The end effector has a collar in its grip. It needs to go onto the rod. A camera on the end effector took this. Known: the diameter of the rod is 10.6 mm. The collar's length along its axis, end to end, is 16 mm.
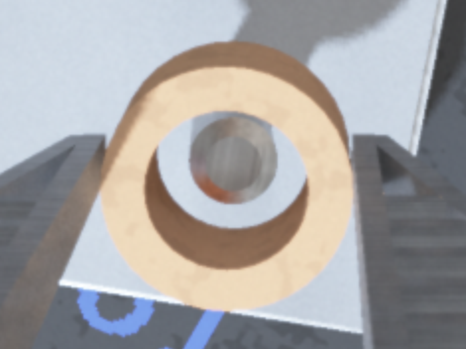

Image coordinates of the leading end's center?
(233, 155)
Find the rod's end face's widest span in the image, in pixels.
56
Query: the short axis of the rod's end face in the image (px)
54
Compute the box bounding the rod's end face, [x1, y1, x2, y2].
[205, 136, 261, 191]
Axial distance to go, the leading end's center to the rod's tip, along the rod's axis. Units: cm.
Can't tell exactly from nearly end-on: about 0.00 to 0.70 cm. A side view would help.
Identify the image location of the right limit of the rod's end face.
(261, 163)
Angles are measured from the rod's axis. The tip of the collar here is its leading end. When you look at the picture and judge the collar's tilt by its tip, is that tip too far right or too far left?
The tip is too far right.
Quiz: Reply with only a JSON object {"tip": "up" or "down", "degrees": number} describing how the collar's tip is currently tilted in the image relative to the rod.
{"tip": "up", "degrees": 4}
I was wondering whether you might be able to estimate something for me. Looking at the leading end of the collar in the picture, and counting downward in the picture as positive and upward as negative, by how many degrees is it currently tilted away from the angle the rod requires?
-4°
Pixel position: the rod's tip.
(233, 164)
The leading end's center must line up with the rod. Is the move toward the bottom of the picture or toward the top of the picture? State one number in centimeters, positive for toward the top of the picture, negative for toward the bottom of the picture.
-0.17
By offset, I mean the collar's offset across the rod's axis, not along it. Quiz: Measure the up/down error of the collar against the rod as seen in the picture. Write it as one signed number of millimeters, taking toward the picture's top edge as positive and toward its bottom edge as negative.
+1.7 mm
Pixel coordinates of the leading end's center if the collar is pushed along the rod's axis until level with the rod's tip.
(233, 149)
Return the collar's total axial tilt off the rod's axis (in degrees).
5
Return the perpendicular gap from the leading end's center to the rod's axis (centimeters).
0.17
